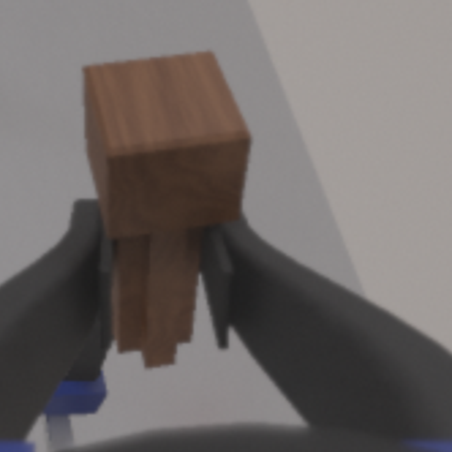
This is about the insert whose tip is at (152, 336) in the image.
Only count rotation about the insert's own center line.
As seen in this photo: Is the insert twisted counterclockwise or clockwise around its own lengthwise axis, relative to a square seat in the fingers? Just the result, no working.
counterclockwise

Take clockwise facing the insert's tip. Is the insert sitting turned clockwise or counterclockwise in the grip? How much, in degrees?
11.1° clockwise
